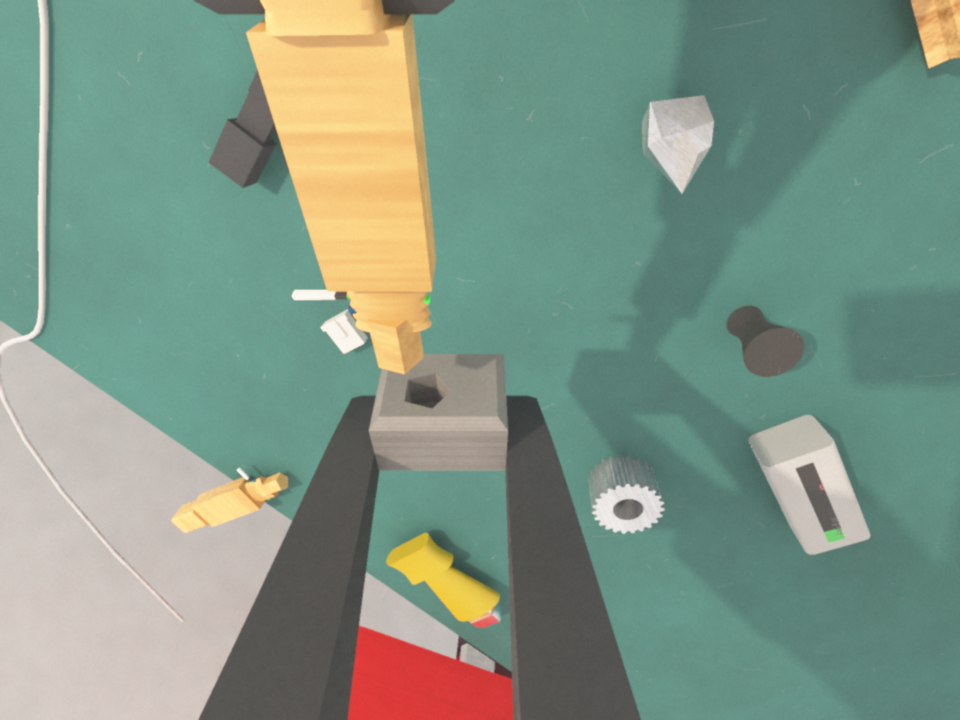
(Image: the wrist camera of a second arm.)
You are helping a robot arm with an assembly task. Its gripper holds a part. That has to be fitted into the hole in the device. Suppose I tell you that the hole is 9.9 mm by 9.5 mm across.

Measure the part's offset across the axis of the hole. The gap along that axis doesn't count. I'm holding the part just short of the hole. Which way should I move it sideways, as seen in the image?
Right.
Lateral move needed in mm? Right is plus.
4.2 mm
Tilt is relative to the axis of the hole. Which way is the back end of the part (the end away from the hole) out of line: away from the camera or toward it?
Toward it
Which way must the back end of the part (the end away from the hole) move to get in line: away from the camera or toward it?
Away from the camera
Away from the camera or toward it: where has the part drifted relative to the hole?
Toward it
